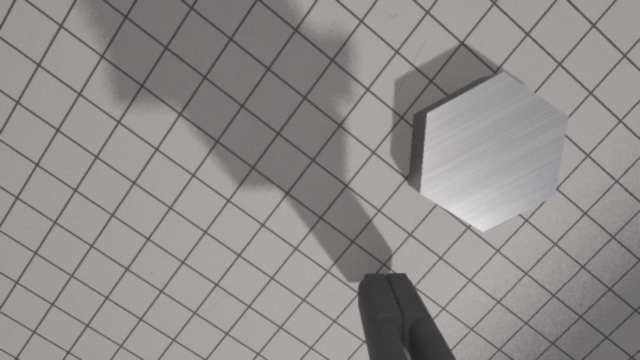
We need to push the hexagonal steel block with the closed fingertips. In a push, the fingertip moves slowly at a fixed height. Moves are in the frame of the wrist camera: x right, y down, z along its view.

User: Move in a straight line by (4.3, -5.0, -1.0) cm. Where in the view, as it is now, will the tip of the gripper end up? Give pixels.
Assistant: (494, 179)

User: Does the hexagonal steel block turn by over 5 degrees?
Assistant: Yes.
